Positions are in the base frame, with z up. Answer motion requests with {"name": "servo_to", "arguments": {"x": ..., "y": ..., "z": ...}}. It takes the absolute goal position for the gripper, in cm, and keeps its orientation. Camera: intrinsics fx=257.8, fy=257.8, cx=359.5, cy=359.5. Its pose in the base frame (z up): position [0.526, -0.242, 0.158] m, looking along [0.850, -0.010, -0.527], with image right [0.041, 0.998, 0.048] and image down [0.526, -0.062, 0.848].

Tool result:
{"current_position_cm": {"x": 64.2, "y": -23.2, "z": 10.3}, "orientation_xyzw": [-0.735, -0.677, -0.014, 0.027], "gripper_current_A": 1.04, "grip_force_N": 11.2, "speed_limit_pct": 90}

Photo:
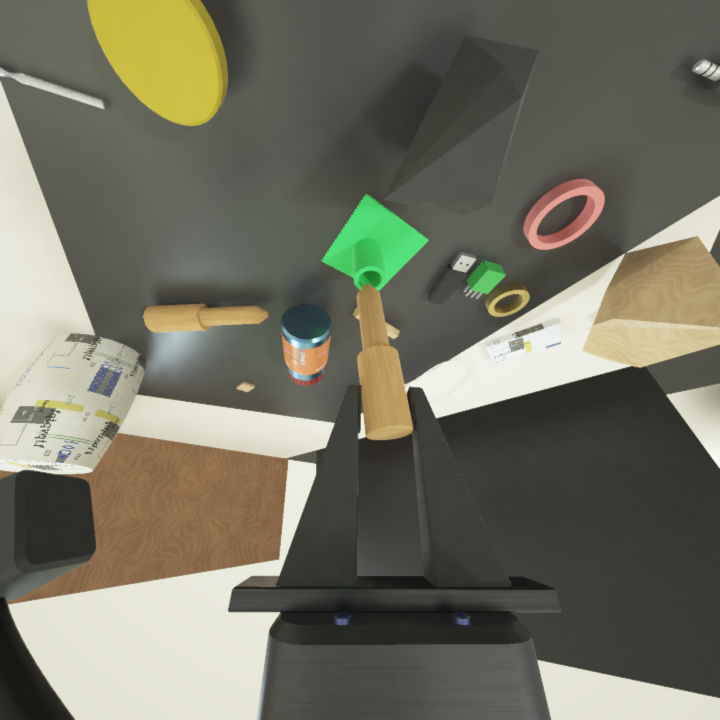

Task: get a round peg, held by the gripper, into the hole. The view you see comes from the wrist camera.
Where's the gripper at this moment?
{"x": 64.2, "y": -23.2, "z": 10.3}

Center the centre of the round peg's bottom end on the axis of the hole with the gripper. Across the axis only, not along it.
{"name": "servo_to", "arguments": {"x": 63.9, "y": -23.0, "z": 10.3}}
